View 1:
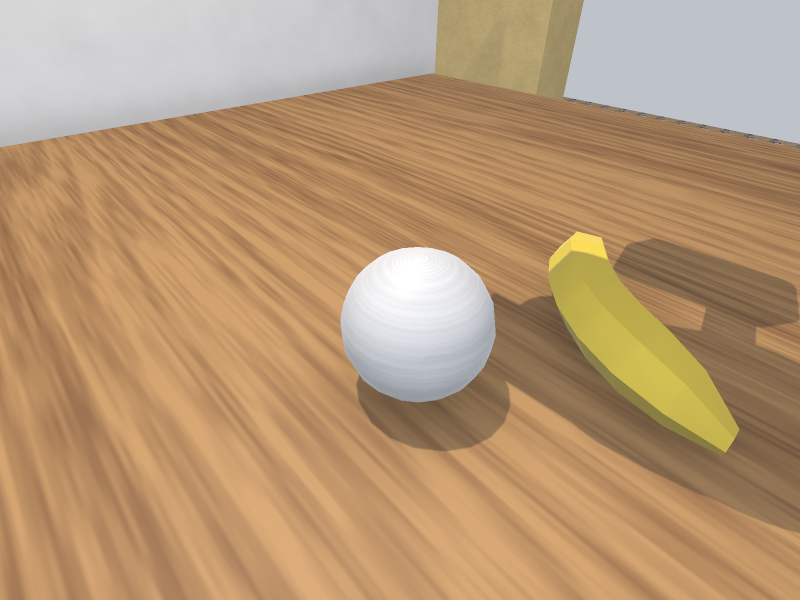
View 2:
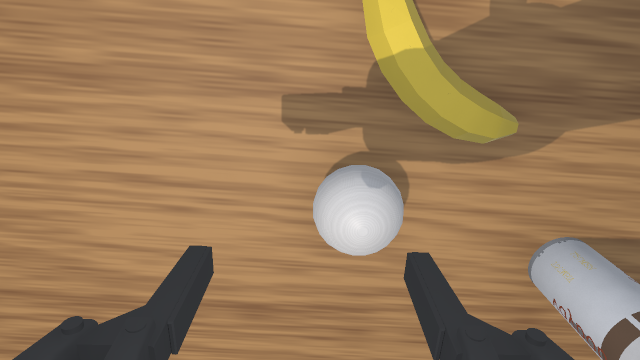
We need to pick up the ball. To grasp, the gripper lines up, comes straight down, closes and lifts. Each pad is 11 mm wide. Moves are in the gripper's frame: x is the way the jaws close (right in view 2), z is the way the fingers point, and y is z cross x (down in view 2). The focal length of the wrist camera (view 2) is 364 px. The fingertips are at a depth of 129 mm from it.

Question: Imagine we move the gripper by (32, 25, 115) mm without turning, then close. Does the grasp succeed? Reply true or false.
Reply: true
